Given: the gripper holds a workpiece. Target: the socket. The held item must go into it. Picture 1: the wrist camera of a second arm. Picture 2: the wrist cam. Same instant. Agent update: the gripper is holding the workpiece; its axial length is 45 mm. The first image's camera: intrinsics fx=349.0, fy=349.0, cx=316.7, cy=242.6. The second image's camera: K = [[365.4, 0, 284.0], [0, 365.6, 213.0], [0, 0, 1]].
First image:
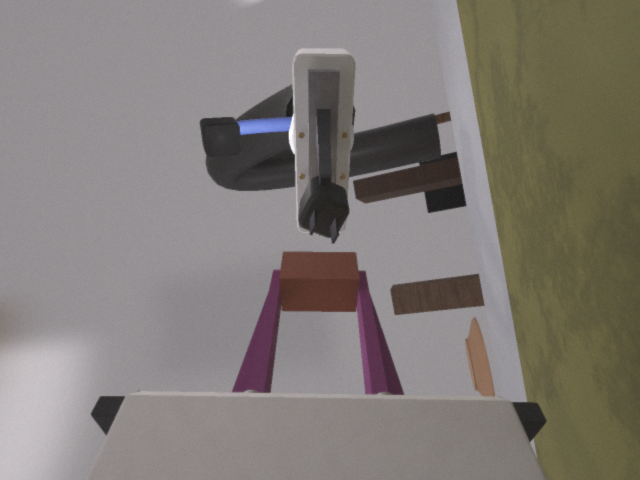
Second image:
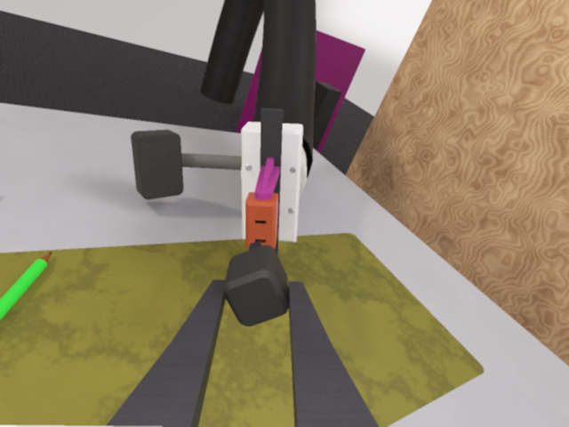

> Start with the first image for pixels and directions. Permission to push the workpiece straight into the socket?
Not yet. Swing the workpiece's back end 4° nearer to the camera, pivoting on its leading end. Turn it 24° clockwise, as seen from its back end. Shift the workpiece 0.7 mm to the right and 2.6 mm nearer to the camera. Then guide it straight in.
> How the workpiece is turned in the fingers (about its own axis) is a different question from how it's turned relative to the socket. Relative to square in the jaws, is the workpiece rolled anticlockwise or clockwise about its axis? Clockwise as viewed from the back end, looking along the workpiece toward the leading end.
anticlockwise
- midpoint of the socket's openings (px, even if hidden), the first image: (326, 266)
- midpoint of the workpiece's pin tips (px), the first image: (324, 235)
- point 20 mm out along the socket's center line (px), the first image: (325, 239)
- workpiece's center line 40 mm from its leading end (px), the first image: (323, 200)
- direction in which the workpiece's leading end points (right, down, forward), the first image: [0.00, 0.55, -0.84]
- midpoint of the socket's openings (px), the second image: (260, 231)
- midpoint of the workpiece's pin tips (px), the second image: (260, 252)
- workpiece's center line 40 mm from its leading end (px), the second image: (256, 294)
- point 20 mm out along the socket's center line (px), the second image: (257, 246)
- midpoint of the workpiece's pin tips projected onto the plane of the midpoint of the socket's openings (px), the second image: (265, 230)
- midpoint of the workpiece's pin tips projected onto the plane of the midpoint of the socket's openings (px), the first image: (324, 270)
